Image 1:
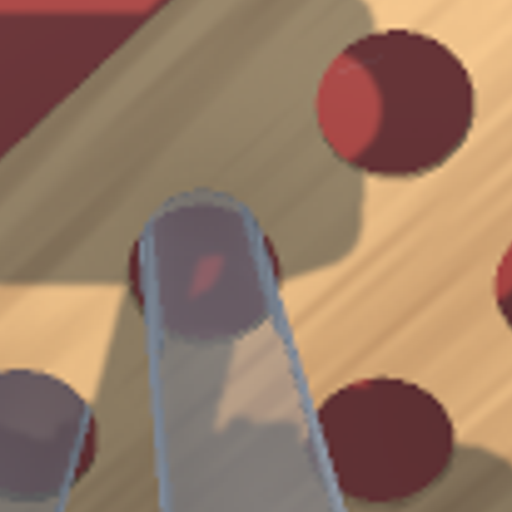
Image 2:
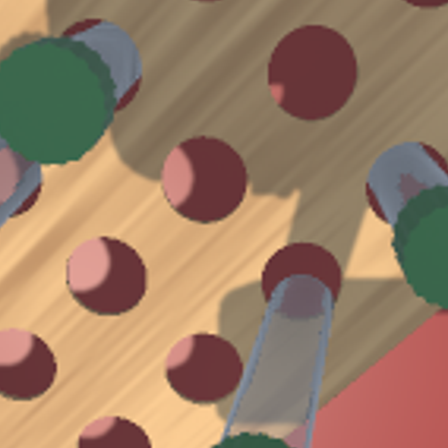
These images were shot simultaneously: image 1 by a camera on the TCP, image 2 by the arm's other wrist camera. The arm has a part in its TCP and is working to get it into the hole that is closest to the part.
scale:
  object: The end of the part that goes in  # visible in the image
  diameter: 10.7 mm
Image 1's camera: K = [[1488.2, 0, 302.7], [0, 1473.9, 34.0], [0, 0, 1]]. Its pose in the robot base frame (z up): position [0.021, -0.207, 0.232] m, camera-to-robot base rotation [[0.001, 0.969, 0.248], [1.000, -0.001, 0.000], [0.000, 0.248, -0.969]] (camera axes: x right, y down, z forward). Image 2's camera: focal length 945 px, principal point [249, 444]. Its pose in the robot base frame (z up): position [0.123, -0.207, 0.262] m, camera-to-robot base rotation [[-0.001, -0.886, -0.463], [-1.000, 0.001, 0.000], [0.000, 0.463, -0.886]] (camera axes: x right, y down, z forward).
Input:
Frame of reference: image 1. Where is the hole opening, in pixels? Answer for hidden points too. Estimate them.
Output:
[203, 276]
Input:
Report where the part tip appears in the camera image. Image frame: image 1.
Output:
[200, 243]
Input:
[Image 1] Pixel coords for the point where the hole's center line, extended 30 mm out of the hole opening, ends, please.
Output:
[175, 452]
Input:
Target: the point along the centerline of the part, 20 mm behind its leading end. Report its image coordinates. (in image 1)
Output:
[219, 343]
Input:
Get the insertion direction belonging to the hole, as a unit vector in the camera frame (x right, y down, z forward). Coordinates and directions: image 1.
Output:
[0.00, -0.25, 0.97]
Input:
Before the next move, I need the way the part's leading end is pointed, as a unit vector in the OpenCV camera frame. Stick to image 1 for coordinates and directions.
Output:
[-0.14, -0.24, 0.96]
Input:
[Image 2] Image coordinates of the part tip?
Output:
[302, 303]
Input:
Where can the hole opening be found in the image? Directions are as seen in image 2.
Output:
[301, 282]
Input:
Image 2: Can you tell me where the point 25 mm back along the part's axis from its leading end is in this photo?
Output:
[287, 361]
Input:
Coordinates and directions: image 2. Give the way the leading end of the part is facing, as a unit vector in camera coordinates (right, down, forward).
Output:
[0.14, -0.47, 0.87]
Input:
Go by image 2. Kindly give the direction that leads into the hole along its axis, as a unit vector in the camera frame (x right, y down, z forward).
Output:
[0.00, -0.46, 0.89]
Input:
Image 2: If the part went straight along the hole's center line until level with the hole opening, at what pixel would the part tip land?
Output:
[302, 302]
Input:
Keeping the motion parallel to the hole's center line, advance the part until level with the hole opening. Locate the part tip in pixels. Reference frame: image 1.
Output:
[201, 240]
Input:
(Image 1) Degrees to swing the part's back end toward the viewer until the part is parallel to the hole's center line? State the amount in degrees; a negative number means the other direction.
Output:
-1.8
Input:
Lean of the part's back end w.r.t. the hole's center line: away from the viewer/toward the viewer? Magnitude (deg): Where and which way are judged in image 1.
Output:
toward, 1.8 deg
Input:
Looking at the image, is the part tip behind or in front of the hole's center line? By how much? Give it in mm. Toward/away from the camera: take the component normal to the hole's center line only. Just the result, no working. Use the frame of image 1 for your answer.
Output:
in front, 3.4 mm
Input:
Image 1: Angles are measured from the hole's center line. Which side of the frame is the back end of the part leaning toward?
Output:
Right
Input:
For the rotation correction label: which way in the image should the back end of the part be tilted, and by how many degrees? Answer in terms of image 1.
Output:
Left, 7.6°
